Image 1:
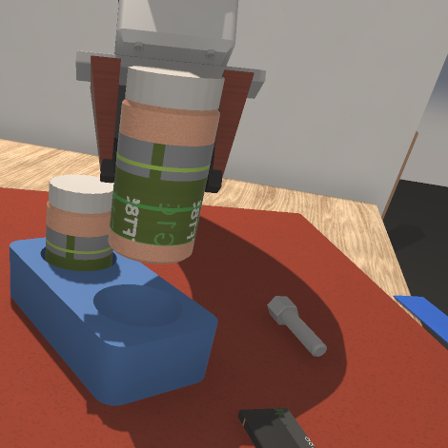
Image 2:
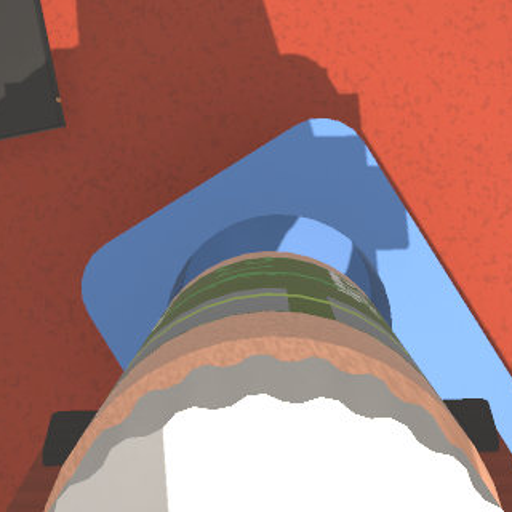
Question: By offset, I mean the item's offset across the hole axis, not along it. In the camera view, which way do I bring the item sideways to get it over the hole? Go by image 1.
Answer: To the left
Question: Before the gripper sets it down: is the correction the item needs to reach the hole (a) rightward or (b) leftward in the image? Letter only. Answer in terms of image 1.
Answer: b
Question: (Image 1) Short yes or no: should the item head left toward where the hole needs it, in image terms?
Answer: Yes
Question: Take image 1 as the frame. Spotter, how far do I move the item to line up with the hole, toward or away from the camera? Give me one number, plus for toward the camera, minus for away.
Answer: +1 mm
